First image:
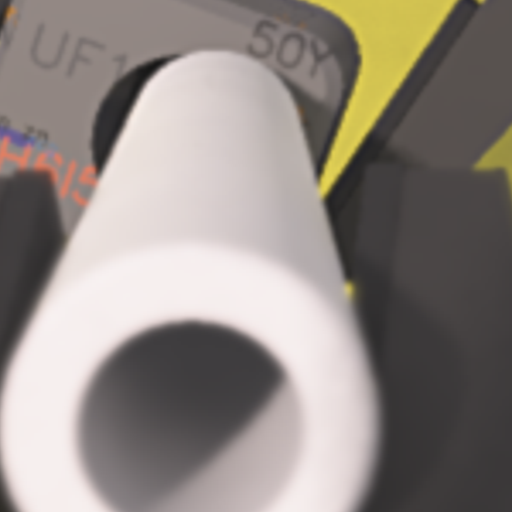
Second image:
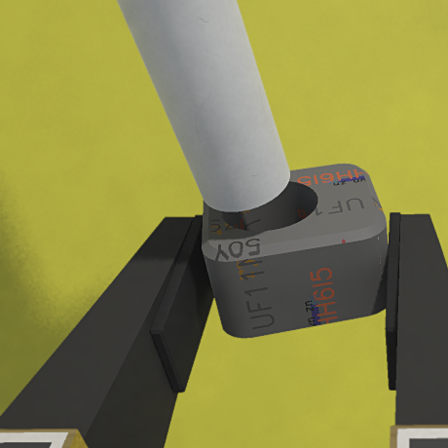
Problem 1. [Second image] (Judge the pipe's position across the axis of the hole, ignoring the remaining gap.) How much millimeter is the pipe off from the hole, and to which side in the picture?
3.5 mm to the left
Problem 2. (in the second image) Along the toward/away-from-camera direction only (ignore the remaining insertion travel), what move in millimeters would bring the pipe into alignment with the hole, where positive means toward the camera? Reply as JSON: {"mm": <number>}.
{"mm": -4.0}
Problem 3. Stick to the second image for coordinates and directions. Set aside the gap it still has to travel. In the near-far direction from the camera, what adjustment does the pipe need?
Move it farther from the camera.
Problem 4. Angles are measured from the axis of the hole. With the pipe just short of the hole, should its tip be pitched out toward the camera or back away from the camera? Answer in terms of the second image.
Out toward the camera
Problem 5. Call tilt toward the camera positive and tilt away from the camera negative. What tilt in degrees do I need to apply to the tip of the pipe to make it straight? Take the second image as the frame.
+7°
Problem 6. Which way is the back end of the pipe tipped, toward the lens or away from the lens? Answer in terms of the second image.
Toward the lens
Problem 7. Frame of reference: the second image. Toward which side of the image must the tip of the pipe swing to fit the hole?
Left
